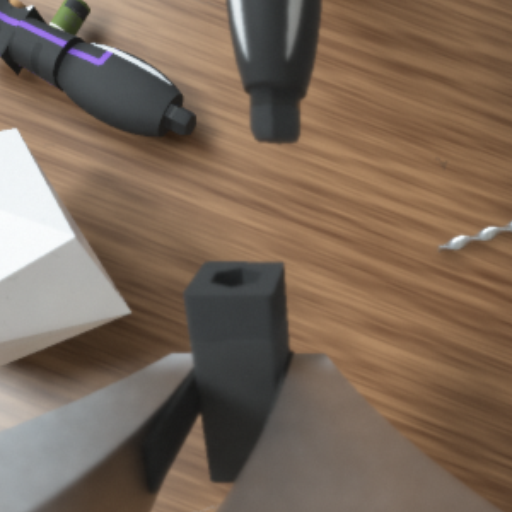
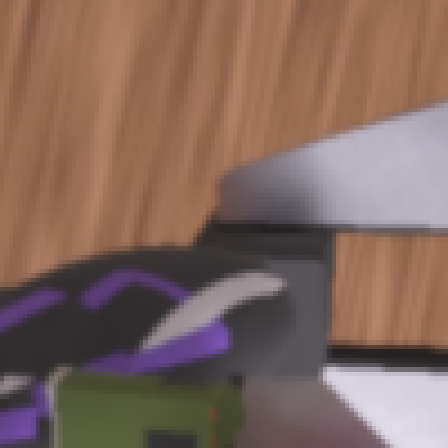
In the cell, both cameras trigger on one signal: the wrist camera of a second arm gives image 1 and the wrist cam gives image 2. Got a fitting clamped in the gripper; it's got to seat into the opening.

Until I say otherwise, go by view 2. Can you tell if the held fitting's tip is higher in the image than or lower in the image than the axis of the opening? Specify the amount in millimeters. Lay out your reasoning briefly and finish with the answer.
Tip at (247, 288), opening at (250, 324)
Gap along the axis ≈ 20.8 mm
Pushed straight in, it lands at (265, 246)
Its miss has a component of 78.1 px up in the image
Scale that way ≈ 9.92 px/mm
Offset = 78.1 / 9.92 = 7.9 mm
Final answer: higher, 7.9 mm
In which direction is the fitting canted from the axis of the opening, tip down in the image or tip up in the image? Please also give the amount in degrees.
down, 1°
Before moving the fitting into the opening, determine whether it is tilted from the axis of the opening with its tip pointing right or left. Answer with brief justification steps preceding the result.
Tip at (247, 288)
30 mm back along its center line: (86, 361)
If it were straight, that would be at (211, 373)
The difference has a component of 127.2 px left
At about 14.18 px/mm, that's 127.2 / 14.18 = 9.0 mm
Its rear end leans asin(9.0 / 30) = 17° that way, so its tip points right
Final answer: right
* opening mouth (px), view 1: (236, 277)
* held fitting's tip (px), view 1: (276, 140)
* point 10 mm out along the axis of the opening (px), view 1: (229, 214)
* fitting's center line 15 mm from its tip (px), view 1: (274, 24)
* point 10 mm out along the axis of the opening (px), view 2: (241, 347)
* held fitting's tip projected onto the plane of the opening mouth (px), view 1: (285, 281)
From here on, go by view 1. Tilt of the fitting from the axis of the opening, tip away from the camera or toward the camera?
toward
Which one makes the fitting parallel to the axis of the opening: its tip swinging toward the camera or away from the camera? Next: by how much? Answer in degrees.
away, 17°
